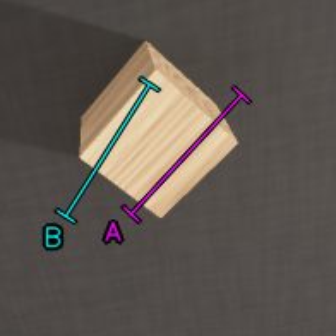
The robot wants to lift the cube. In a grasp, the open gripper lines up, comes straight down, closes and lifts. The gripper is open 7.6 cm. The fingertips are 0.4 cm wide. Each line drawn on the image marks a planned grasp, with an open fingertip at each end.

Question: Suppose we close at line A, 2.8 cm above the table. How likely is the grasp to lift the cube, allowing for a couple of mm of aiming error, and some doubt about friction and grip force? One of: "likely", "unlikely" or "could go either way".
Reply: likely
